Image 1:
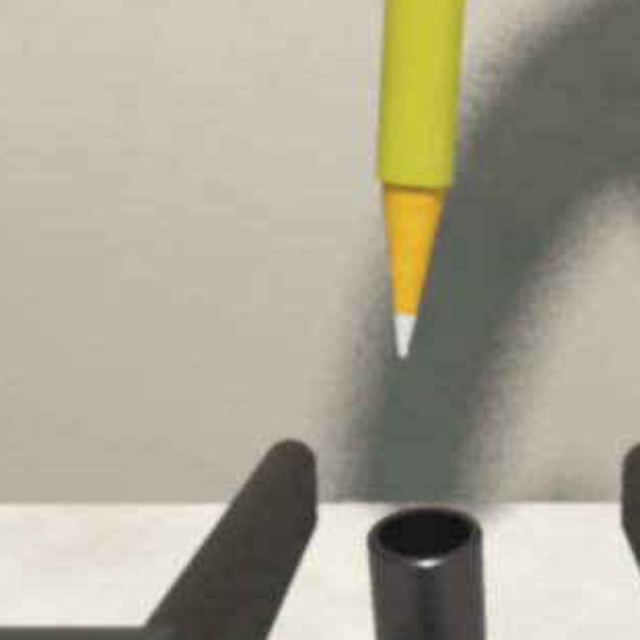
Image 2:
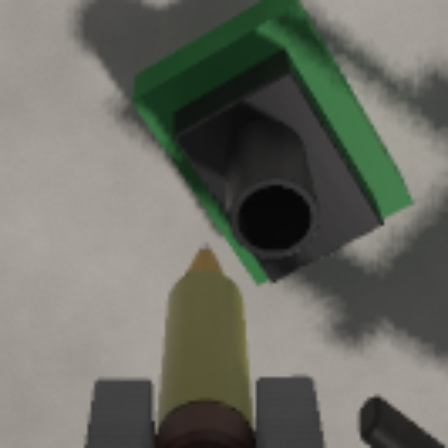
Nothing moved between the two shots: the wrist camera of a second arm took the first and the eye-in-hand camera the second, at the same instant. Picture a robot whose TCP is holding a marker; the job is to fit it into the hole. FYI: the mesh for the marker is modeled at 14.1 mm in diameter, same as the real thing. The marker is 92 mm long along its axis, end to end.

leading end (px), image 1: x=402, y=354
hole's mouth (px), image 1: x=424, y=533
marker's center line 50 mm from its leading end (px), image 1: x=419, y=84
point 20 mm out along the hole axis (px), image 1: x=418, y=437
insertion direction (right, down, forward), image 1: [0.03, 0.90, 0.43]
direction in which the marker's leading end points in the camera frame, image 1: [-0.09, 0.94, 0.34]
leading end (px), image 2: x=205, y=245
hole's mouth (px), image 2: x=274, y=219
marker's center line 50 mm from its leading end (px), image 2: x=205, y=344
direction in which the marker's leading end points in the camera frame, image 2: [-0.01, -0.27, 0.96]
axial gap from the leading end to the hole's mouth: 29.1 mm
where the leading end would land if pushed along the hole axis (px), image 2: x=204, y=188
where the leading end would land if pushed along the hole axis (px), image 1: x=411, y=488
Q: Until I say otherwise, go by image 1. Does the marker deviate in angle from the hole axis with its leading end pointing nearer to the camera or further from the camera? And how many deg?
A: nearer, 5°
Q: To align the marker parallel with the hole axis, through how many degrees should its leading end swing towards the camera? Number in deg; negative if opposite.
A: -5
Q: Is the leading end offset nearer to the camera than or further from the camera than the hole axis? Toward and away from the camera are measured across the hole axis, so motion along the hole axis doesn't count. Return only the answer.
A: further
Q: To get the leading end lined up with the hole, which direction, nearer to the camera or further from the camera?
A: nearer
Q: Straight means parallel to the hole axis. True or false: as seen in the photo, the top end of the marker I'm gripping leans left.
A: False
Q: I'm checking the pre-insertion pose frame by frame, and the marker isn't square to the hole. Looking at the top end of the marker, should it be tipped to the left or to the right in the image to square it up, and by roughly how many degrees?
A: To the left, about 7°
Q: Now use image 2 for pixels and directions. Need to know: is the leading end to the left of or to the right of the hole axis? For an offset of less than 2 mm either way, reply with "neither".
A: left
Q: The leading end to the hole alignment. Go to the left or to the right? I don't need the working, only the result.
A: right
